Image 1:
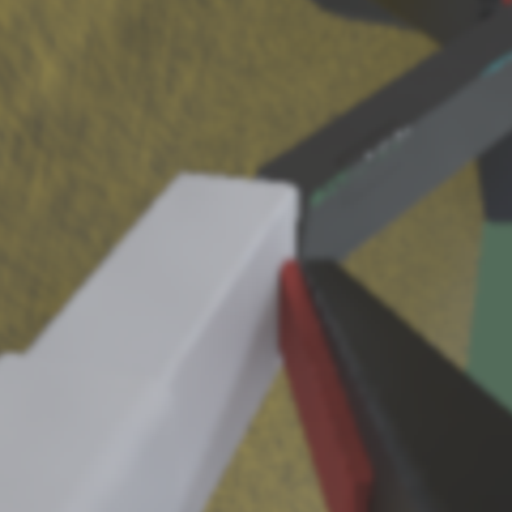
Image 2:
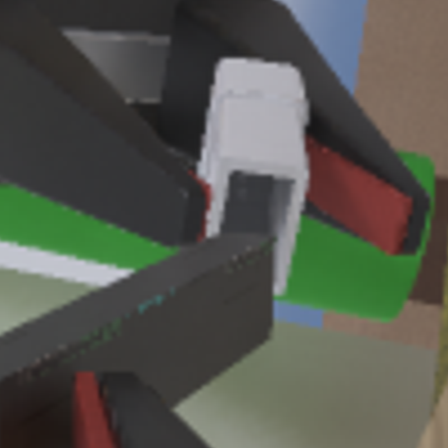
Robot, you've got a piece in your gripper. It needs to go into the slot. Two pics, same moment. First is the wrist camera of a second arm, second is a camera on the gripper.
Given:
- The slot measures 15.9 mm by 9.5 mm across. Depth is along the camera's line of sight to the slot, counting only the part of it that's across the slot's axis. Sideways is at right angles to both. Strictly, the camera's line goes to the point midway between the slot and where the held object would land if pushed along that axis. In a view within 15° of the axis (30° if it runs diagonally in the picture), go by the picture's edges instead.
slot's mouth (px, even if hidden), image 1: (234, 263)
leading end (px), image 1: (273, 236)
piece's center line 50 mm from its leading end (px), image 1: (474, 92)
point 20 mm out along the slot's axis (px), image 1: (282, 193)
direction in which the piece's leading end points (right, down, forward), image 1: [-0.63, 0.47, -0.62]
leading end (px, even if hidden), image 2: (247, 284)
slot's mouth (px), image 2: (252, 227)
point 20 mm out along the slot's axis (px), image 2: (253, 267)
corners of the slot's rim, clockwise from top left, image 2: (230, 169), (295, 179), (274, 282), (211, 273)
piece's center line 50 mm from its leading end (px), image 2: (110, 364)
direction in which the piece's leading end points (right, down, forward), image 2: [0.45, -0.30, 0.84]
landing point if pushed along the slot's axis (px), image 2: (247, 251)
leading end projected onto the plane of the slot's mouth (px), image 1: (235, 295)
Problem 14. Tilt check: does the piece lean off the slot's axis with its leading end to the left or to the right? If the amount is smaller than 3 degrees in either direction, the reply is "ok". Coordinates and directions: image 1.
left
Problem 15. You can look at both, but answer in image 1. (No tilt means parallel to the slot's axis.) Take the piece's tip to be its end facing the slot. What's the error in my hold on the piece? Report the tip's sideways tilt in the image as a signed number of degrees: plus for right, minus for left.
-14°
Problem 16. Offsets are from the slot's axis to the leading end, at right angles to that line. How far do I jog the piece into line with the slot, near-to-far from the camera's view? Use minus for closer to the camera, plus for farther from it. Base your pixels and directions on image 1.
-3.2 mm
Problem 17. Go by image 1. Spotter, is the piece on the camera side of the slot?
No
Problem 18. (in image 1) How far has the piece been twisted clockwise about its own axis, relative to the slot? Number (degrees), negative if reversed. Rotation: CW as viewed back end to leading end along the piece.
-9
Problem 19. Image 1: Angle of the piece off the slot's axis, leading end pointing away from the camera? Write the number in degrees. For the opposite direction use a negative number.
13
